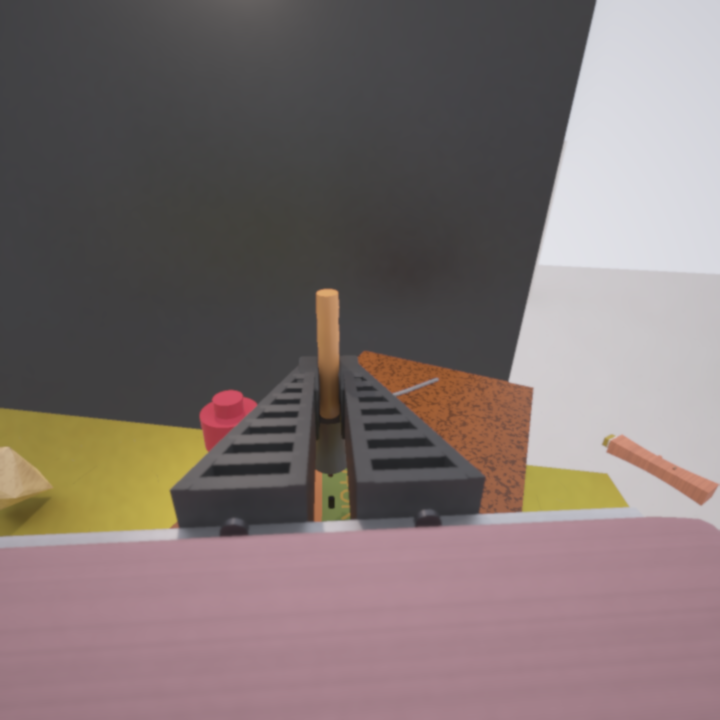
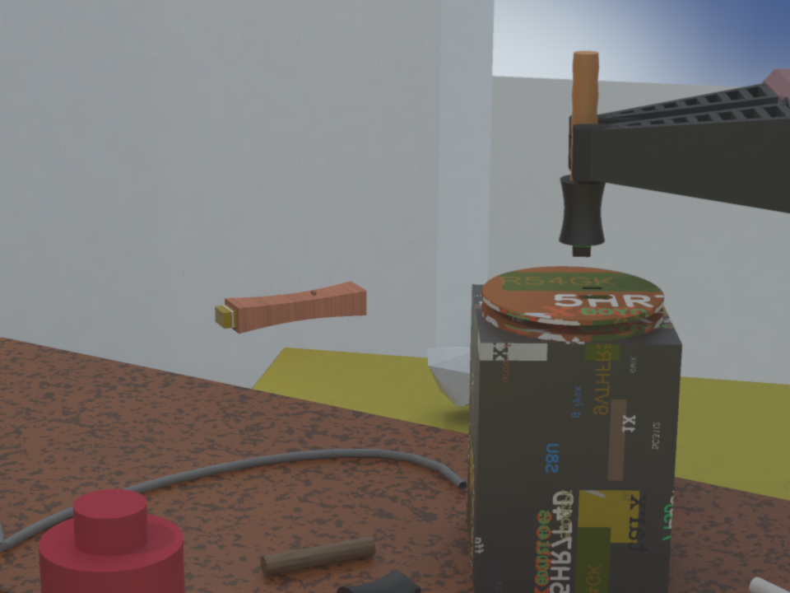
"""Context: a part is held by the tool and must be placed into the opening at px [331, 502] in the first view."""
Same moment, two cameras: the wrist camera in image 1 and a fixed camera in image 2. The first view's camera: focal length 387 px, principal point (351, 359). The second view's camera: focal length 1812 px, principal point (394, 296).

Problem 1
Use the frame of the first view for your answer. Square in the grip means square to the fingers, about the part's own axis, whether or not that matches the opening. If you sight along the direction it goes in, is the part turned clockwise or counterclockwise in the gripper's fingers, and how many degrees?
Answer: Clockwise, 7.2 degrees
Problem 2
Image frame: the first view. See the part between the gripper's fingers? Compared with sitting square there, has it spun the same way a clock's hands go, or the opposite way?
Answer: It has spun the same way as a clock's hands, by 7.2°.
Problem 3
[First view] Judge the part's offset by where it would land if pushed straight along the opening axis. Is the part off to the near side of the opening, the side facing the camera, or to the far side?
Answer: far
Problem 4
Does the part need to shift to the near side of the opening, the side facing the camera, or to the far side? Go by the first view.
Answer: near
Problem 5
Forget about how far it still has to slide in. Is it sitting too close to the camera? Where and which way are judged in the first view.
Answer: No
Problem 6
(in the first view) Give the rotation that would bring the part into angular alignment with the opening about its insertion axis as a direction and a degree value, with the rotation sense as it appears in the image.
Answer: anticlockwise 7.2 deg
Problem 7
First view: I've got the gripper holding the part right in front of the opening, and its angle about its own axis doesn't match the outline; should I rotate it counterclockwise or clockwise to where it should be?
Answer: Rotate it 7.2° counterclockwise.
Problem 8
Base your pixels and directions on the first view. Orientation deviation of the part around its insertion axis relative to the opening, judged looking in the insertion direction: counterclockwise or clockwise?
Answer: clockwise
